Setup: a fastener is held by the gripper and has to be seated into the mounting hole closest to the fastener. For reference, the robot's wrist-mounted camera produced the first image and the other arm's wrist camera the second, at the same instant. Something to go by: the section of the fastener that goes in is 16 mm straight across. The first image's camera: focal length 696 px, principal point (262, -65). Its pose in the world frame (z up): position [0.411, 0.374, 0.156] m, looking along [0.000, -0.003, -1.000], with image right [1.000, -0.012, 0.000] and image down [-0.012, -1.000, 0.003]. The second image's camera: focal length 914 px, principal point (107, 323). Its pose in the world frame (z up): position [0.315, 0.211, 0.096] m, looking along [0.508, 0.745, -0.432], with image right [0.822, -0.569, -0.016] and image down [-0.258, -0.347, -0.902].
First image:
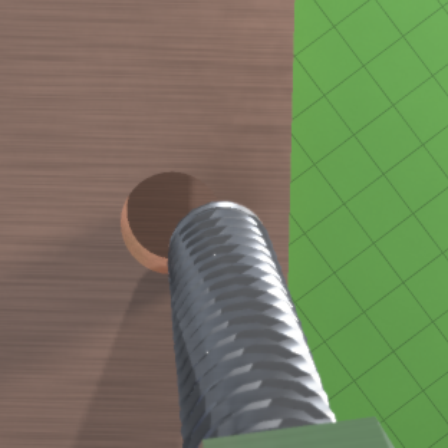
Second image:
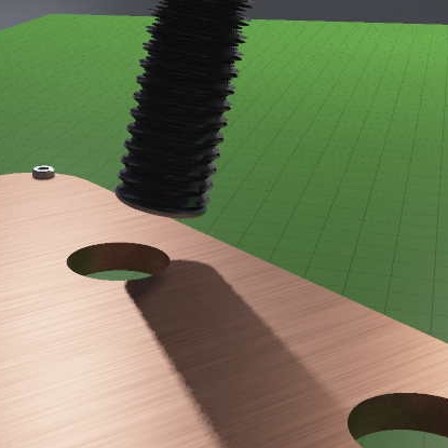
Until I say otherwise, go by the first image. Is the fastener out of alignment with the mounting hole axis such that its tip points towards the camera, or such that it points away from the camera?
towards

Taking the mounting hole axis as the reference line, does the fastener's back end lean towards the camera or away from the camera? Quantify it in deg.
away, 2°

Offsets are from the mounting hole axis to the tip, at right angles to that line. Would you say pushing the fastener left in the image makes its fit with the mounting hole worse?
No

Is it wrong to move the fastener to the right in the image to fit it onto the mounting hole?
Yes
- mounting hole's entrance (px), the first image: (171, 223)
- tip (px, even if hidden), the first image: (218, 247)
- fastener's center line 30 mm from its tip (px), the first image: (249, 389)
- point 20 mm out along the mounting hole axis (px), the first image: (152, 283)
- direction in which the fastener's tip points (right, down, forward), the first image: [-0.18, -0.09, 0.98]
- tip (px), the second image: (160, 203)
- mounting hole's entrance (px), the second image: (118, 260)
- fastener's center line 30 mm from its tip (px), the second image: (200, 14)
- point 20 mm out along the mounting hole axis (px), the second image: (116, 140)
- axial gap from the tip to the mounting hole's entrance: 8 mm
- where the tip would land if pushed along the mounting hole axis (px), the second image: (159, 250)
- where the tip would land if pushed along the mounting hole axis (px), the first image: (221, 225)
